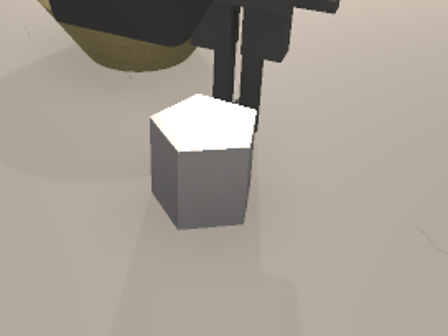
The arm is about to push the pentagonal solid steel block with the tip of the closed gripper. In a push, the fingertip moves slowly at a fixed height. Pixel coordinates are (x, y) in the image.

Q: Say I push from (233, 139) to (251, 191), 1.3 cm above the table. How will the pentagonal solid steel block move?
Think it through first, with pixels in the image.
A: In the image, it goes mostly down.
The center of mass is at (205, 162). Projected to the push's height, it's at (204, 176).
The push's line passes right of the center of mass.
Pushing down, right of the center of mass, turns it clockwise.
Answer: It slides, and turns clockwise by about 40° (seen from above).
